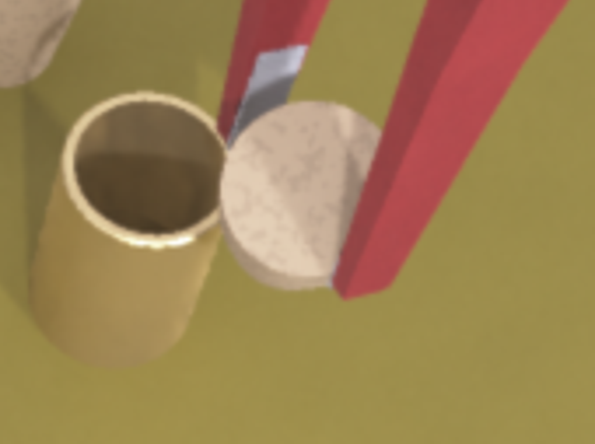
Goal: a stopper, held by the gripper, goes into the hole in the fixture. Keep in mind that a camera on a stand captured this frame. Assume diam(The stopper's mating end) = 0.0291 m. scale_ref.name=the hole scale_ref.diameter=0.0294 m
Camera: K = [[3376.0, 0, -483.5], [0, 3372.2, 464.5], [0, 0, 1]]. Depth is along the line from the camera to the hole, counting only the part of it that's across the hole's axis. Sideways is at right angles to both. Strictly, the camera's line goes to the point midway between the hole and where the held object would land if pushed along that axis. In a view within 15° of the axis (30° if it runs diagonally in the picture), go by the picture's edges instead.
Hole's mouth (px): (151, 167)
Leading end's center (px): (291, 226)
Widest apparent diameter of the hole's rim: 156 px
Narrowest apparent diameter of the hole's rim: 133 px
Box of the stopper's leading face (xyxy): [227, 164, 355, 289]
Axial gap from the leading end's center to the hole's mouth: 5.6 mm
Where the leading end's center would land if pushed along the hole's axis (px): (285, 241)
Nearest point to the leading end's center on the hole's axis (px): (155, 152)
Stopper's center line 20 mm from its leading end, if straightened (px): (313, 173)
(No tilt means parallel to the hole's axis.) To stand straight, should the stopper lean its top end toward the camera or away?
away
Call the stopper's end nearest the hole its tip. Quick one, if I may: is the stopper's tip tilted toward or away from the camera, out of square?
Away
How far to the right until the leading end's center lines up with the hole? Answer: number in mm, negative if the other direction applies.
-28.2
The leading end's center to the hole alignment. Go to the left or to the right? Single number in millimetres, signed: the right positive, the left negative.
-28.2
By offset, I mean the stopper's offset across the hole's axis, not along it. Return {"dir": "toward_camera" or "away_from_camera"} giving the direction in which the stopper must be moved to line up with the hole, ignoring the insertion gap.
{"dir": "away_from_camera"}
